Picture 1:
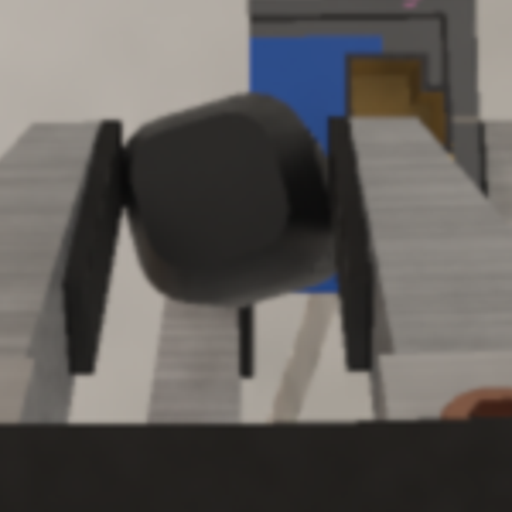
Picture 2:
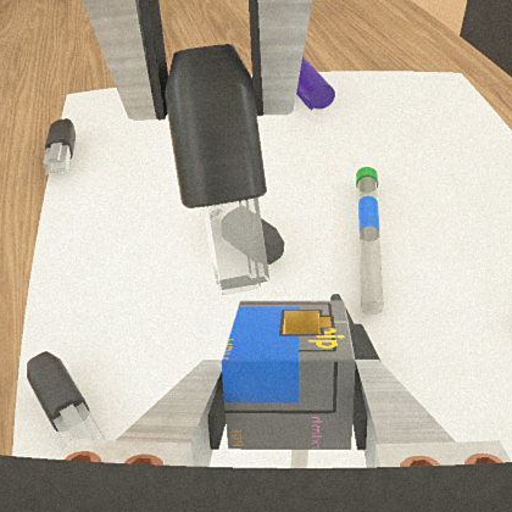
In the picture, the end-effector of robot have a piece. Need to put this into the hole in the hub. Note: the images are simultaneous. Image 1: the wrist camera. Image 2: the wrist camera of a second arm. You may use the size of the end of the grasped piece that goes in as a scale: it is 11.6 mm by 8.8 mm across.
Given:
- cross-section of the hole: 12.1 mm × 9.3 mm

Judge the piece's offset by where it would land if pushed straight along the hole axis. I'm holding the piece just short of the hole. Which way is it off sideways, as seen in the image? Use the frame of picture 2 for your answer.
Left.

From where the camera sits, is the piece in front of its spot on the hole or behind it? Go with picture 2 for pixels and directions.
in front

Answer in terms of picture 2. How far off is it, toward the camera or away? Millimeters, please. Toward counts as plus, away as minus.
+10 mm

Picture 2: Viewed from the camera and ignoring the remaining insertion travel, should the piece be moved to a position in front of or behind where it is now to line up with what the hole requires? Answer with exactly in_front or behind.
behind

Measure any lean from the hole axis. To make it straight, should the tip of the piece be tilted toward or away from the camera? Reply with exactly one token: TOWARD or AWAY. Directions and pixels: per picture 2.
AWAY

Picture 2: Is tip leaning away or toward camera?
toward

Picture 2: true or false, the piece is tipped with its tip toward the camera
true

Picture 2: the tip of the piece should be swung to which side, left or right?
left

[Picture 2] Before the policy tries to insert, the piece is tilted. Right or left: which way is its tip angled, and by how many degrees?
Right, 7 degrees

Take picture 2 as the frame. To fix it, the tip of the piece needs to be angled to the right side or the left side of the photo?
It needs to be angled to the left side.
